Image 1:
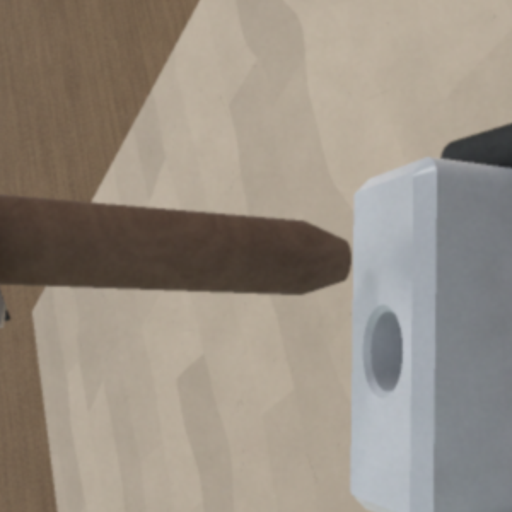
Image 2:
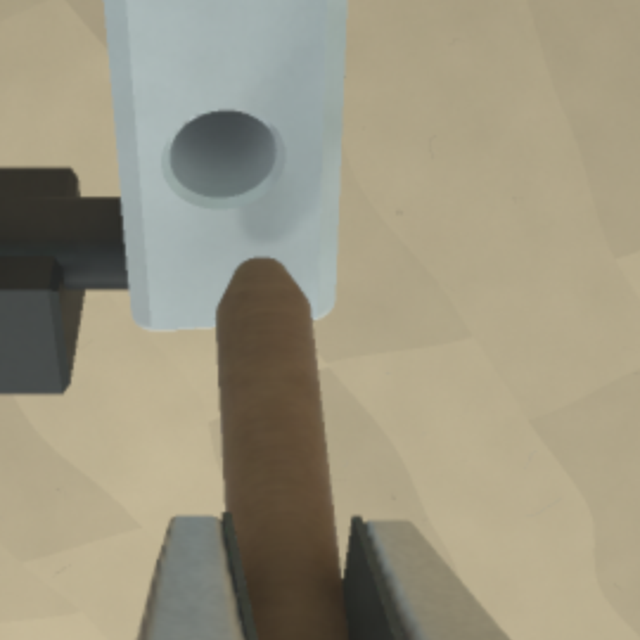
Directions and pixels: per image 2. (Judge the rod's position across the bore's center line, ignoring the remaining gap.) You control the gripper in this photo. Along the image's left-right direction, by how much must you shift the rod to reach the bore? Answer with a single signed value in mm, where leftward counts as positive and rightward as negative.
+2.5 mm
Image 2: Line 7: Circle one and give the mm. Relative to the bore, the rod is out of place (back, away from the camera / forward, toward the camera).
Back, away from the camera, 12.1 mm
